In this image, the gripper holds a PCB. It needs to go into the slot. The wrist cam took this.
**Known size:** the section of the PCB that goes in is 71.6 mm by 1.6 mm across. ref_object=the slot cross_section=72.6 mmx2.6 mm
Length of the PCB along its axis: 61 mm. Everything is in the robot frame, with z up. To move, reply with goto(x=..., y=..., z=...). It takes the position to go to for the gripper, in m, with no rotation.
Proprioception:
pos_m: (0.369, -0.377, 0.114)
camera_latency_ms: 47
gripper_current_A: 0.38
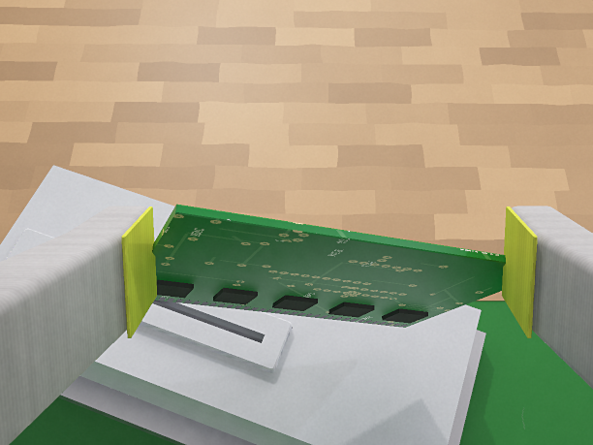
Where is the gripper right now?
(0.369, -0.377, 0.114)
